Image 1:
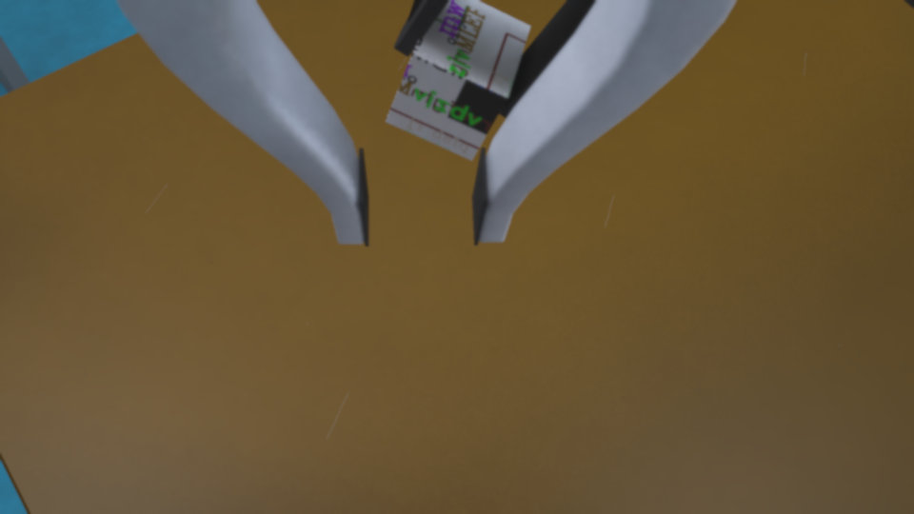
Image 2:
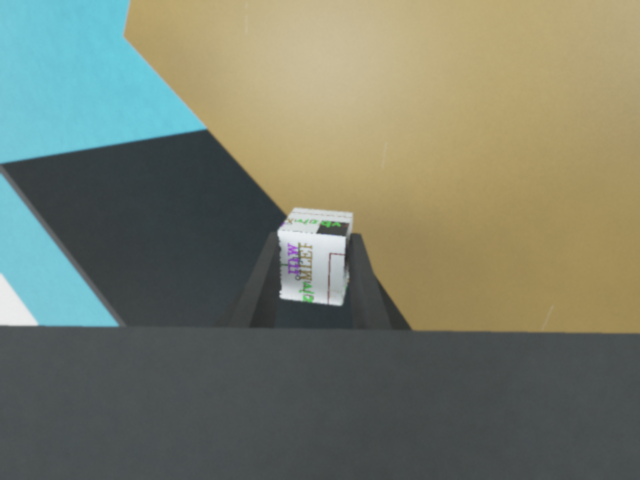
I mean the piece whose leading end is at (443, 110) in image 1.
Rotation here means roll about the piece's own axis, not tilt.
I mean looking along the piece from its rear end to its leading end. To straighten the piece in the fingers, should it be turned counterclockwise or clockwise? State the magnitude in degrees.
Counterclockwise, 10°
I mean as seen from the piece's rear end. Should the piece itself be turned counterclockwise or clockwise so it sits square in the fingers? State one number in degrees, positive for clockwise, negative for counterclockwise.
-10
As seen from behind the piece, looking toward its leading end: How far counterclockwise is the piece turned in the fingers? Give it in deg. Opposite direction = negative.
-10
